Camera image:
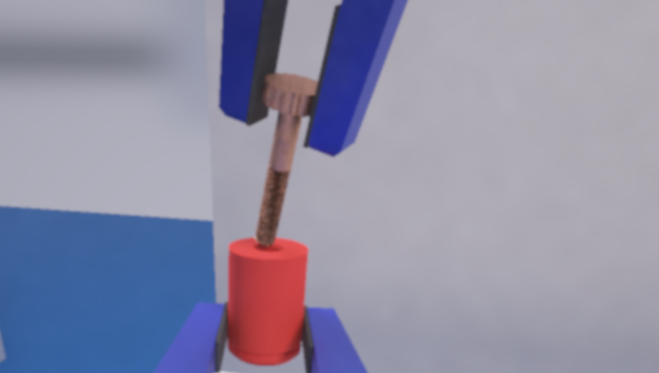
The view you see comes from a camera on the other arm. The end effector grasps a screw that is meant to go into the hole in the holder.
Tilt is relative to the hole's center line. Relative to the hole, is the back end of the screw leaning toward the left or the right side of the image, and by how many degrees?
Toward the right side, 8 degrees
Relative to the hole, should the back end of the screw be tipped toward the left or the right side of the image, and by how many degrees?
Toward the left side, 8 degrees
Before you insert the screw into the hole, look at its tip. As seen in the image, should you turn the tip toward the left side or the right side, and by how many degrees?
The right side, 8 degrees
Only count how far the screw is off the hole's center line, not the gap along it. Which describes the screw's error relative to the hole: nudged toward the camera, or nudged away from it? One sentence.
It's nudged away from the camera.
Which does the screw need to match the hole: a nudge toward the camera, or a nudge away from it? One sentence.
It needs a nudge toward the camera.
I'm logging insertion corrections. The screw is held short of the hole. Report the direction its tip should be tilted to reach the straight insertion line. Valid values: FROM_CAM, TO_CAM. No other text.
TO_CAM
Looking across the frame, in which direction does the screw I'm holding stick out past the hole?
To the left.
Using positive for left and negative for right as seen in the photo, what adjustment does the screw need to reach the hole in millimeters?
-0.9 mm
